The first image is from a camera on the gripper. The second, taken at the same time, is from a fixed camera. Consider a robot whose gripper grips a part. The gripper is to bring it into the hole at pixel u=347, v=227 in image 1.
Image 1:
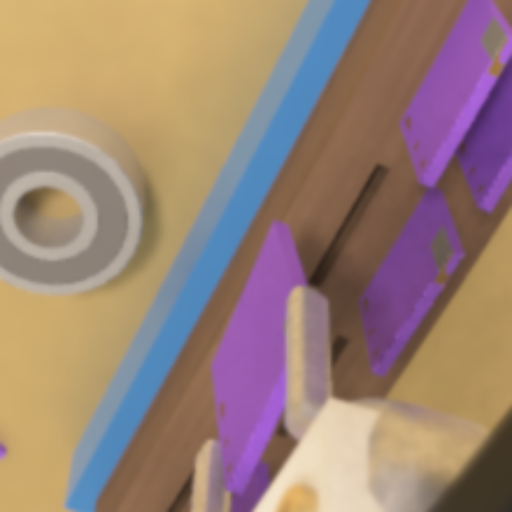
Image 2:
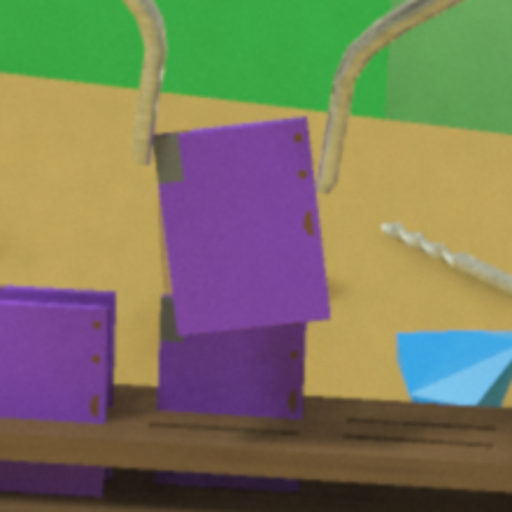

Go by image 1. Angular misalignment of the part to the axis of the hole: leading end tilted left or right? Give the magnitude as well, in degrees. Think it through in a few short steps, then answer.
Leading end at [248, 296]
30 mm back along its center line: [270, 405]
If it were straight, that would be at [252, 435]
The difference has a component of 21.4 px right
At about 8.49 px/mm, that's 21.4 / 8.49 = 2.5 mm
Its back end leans asin(2.5 / 30) = 5° that way, so its leading end points left
Final answer: 5 degrees left
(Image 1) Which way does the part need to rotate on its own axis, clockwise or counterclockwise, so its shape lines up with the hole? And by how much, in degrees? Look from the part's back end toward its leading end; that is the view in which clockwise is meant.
3 degrees clockwise
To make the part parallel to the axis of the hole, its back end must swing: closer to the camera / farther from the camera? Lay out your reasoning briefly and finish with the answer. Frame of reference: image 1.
Leading end at [248, 296]
30 mm back along its center line: [270, 405]
If it were straight, that would be at [252, 435]
The difference has a component of 25.9 px closer to the camera
At about 6.4 px/mm, that's 25.9 / 6.4 = 4.0 mm
Its back end leans asin(4.0 / 30) = 8° that way, so its leading end points farther from the camera
Final answer: farther
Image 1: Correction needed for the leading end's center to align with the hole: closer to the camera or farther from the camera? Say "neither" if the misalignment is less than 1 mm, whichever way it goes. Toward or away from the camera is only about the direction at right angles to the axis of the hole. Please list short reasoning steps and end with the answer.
Image 1: leading end at [248, 296], hole at [347, 227]
Image 2: leading end at [254, 326], hole at [224, 428]
Let g be the gap along the axis, d the offset away from image 1's camera, and s the offset to the right in image 1
s ≈ -15.9 mm
In image 1 it looks 7.0 mm out along the axis: 0.51 g + 0.85 d + 0.07 s = 7.0
In image 2 it looks 16.1 mm out along the axis: 0.96 g + 0.13 d + 0.26 s = 16.1
Solving: g = 21.5 mm, d = -3.4 mm
Final answer: farther
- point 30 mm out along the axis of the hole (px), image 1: [368, 338]
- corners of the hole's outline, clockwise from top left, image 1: [376, 162], [390, 168], [319, 288], [306, 283]
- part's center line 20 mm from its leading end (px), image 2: [239, 202]
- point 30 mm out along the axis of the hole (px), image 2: [230, 249]
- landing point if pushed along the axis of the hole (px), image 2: [249, 458]
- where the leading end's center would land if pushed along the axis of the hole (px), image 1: [246, 220]
